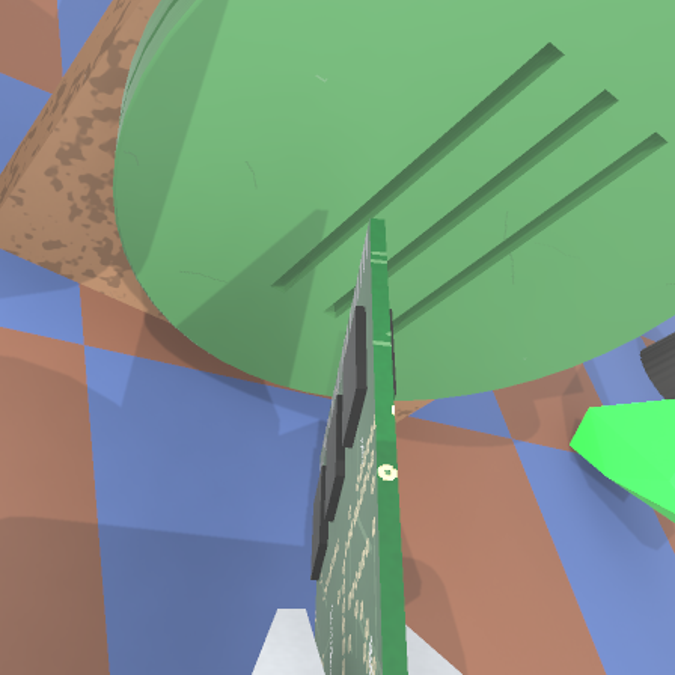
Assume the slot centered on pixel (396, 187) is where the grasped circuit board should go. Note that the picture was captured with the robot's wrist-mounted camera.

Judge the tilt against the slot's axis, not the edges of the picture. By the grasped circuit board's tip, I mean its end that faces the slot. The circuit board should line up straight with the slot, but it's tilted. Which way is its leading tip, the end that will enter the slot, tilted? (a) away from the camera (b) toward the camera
a

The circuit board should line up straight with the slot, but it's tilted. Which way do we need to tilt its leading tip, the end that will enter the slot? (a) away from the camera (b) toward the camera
b

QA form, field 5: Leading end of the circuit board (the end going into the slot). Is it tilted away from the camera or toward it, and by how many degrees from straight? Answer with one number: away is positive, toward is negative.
6.6°

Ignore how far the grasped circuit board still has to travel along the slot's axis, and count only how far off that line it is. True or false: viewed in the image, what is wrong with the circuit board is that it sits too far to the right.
False

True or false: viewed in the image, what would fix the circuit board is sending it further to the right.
True

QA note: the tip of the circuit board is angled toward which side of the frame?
Right

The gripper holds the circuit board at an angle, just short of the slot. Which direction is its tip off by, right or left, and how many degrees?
Right, 5.4 degrees

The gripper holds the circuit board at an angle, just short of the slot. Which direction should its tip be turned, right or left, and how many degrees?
Left, 5.4 degrees

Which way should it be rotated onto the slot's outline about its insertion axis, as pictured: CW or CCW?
CW

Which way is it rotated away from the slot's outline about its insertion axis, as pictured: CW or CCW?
CCW

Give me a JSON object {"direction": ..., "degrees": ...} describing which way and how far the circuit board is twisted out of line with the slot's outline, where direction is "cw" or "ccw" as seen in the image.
{"direction": "ccw", "degrees": 34.4}

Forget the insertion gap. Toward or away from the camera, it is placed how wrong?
Too far away from the camera

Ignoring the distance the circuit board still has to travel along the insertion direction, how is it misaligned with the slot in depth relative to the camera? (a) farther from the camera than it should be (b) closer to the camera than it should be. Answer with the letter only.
a

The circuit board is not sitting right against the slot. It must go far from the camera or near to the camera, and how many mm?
Near to the camera, by 16 mm.
